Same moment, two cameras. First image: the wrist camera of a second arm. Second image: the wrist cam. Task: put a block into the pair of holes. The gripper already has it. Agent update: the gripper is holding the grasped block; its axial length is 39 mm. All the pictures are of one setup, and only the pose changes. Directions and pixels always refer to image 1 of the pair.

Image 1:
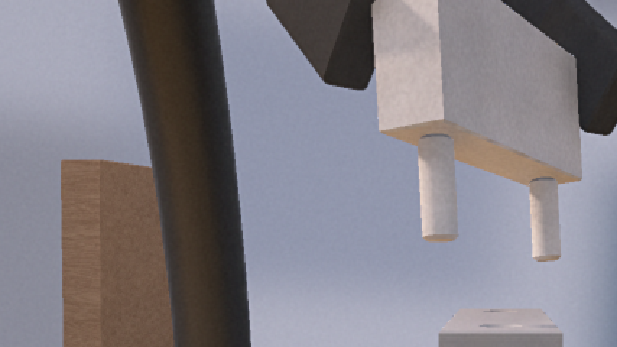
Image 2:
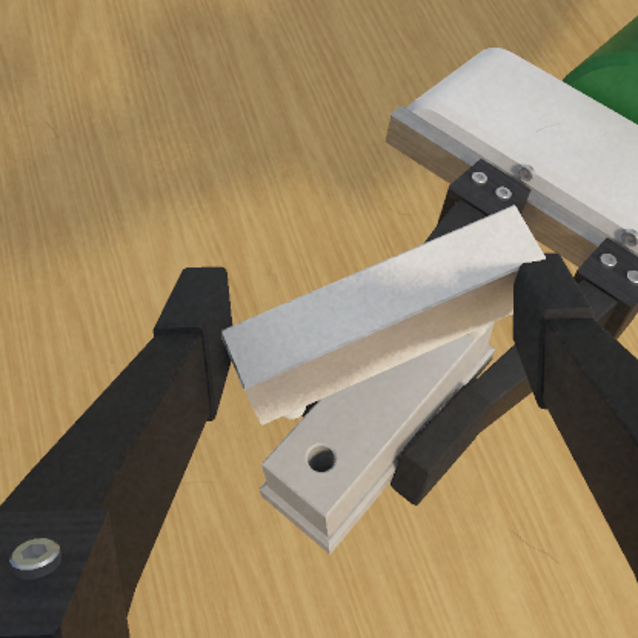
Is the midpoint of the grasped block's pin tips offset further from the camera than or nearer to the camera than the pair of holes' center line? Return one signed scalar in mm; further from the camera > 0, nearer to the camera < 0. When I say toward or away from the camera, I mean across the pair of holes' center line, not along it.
-0.1

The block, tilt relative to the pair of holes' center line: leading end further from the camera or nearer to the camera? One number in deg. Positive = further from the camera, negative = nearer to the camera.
-6

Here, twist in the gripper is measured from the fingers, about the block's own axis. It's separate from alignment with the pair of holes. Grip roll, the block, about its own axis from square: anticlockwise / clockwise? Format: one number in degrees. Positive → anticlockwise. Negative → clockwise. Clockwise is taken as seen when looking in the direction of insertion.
23
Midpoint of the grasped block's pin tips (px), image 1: (500, 251)
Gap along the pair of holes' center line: 11.3 mm

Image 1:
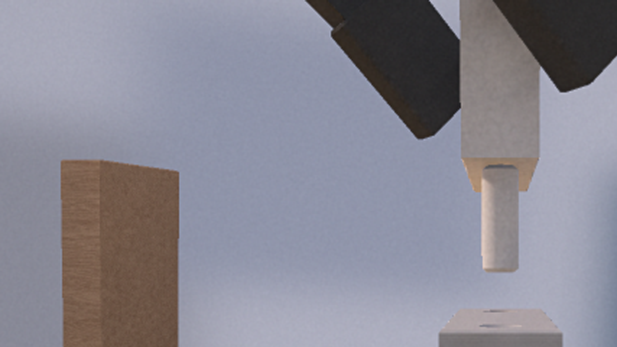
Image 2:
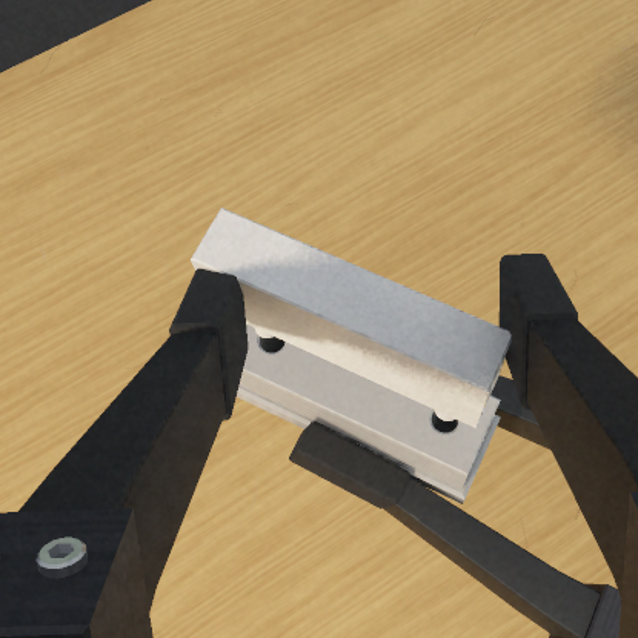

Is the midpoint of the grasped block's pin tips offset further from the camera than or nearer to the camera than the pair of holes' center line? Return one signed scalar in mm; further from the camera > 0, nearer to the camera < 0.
0.0

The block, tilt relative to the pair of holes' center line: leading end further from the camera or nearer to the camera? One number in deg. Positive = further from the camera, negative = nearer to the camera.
0

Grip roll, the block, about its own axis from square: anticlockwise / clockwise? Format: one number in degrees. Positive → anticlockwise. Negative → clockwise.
-28
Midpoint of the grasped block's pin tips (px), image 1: (500, 270)
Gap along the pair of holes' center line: 8.0 mm

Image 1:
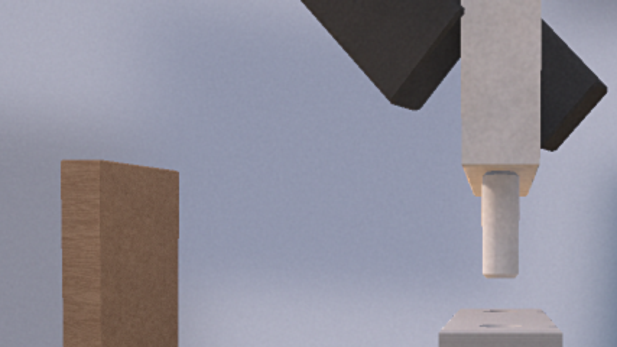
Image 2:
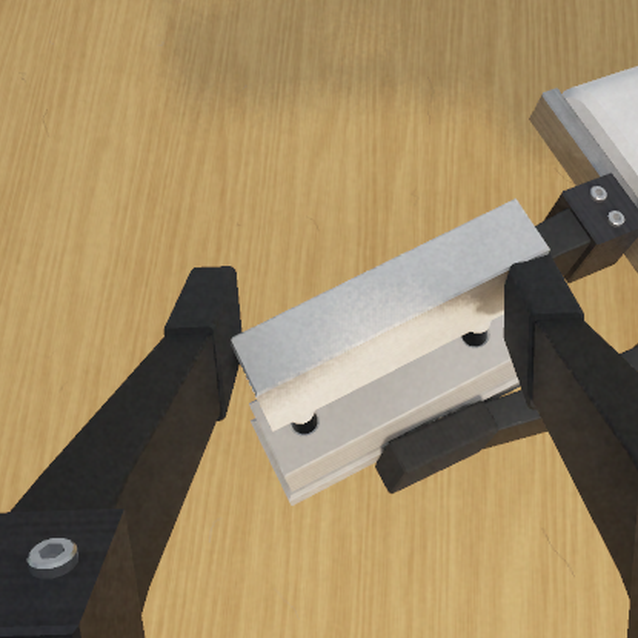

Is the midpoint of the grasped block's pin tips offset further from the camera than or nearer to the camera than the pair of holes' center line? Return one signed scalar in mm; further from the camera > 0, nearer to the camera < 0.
0.1

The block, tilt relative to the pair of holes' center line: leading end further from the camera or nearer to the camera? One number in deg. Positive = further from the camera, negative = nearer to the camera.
0

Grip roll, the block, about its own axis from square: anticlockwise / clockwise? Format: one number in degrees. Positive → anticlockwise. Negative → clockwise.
26
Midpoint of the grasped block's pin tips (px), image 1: (500, 275)
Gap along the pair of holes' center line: 7.1 mm
